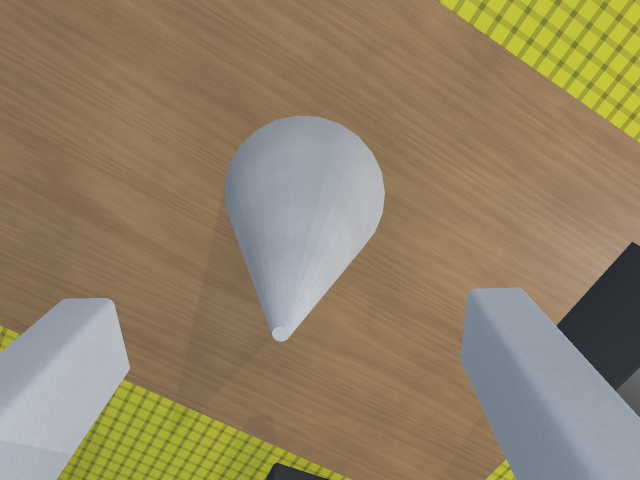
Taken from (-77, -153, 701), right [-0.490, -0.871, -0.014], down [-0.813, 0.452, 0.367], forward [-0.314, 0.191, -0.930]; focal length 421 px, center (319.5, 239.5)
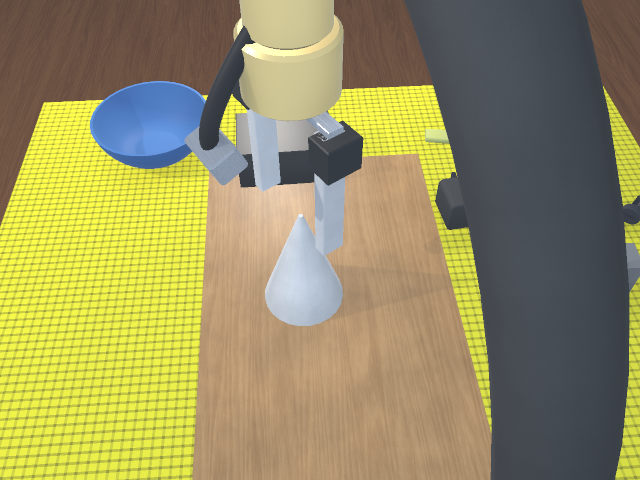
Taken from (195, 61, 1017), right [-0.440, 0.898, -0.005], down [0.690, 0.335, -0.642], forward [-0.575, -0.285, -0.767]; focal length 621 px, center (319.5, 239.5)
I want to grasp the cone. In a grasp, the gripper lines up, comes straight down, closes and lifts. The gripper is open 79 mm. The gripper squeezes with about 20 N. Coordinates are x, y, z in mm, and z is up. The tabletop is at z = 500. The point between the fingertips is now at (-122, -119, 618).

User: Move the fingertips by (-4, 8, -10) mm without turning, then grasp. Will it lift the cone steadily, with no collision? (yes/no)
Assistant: yes

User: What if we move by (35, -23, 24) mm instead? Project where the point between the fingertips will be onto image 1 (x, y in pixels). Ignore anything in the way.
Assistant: (291, 175)
